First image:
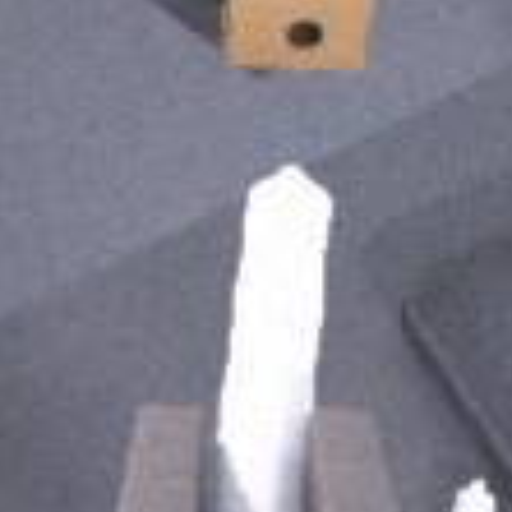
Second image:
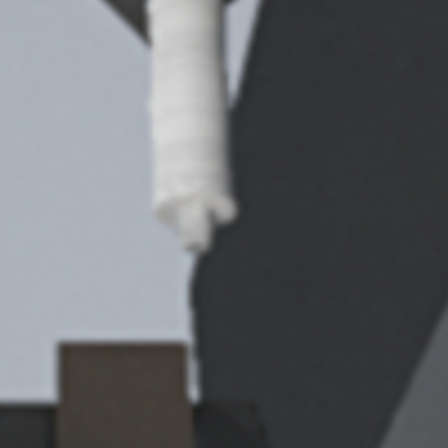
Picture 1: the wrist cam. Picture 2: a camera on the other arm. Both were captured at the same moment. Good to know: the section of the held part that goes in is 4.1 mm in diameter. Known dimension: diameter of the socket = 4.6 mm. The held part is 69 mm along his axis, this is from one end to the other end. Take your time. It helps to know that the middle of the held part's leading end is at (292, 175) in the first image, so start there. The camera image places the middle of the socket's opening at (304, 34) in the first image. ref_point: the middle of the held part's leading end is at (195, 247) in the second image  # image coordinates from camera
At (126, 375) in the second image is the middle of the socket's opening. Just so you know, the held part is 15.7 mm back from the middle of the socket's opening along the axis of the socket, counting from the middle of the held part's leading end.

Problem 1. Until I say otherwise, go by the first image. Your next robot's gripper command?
Tilt the held part's back end 5 degrees to the right, pivoting on its tip. Shift the held part 1.8 mm to the right and 8.1 mm nearer to the camera. Then slide it straight in.
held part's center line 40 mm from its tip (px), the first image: (261, 468)
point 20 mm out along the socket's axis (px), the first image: (307, 157)
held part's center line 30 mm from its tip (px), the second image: (188, 28)
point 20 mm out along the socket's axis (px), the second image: (124, 220)
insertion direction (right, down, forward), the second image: [0.00, 0.90, -0.45]
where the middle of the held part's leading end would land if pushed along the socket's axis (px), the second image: (201, 371)
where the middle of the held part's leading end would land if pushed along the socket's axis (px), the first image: (291, 82)
